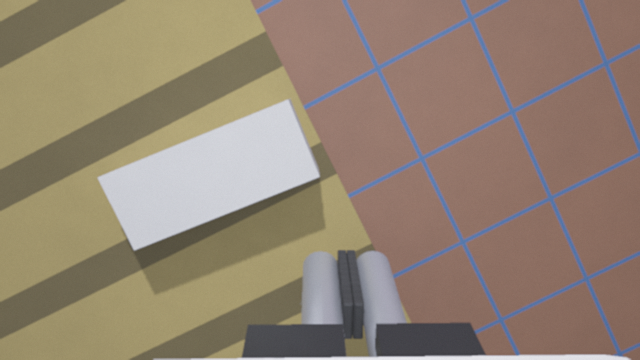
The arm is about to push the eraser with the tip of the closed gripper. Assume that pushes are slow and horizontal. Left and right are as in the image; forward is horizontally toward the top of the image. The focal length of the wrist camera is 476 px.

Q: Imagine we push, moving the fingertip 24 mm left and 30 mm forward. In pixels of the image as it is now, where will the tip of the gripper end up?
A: [263, 167]

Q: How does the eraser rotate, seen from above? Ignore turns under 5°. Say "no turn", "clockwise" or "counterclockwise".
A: counterclockwise

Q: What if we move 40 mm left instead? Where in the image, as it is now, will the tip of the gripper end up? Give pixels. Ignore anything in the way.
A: [212, 265]

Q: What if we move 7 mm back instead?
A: [345, 287]
